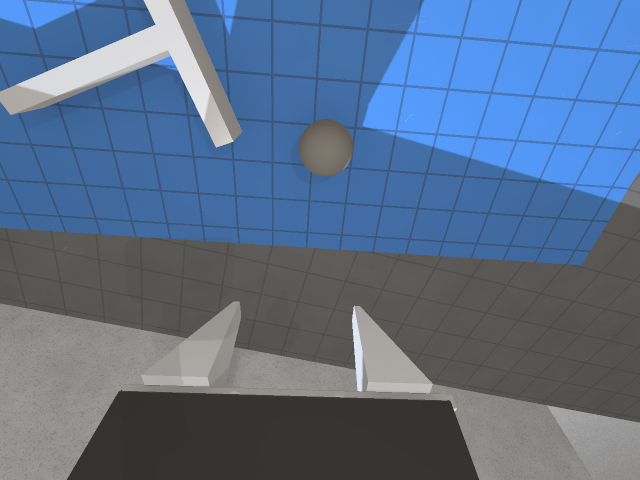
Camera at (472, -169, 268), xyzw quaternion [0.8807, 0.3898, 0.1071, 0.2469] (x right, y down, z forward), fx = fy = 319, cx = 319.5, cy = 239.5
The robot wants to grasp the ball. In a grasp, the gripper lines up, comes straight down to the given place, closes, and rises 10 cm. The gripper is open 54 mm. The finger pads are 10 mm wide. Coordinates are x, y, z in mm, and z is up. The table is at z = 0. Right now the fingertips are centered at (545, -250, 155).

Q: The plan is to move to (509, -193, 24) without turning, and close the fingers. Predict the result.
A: A finger catches its edge, and pushes it aside.
